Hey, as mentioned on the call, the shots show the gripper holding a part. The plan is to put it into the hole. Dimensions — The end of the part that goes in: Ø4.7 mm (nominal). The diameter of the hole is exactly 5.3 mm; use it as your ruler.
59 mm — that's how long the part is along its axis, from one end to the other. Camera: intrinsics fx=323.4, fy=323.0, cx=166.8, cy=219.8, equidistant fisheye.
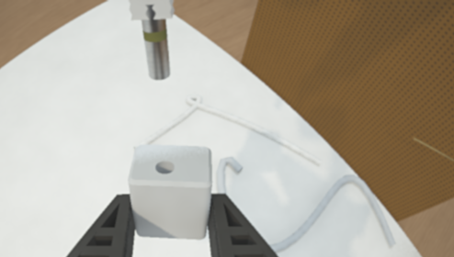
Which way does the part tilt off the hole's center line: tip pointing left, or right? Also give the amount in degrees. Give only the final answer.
right, 3 degrees
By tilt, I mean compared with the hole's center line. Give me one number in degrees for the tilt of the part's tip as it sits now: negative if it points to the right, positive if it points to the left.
-3°
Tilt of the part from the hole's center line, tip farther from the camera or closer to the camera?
farther
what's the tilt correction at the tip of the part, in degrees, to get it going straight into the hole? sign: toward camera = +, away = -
+6°
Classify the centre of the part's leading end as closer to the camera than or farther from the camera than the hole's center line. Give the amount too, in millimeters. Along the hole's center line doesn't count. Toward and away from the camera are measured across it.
closer, 1.6 mm
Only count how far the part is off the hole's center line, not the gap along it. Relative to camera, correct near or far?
Far
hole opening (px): [164, 167]
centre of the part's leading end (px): [159, 74]
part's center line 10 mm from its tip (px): [155, 33]
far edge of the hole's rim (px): [164, 160]
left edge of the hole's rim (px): [155, 167]
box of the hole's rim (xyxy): [155, 160, 174, 173]
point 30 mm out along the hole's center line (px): [161, 64]
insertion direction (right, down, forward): [0.02, 0.62, 0.78]
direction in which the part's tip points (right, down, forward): [0.08, 0.53, 0.84]
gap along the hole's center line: 28.4 mm
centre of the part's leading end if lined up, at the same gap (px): [161, 71]
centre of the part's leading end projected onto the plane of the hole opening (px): [163, 171]
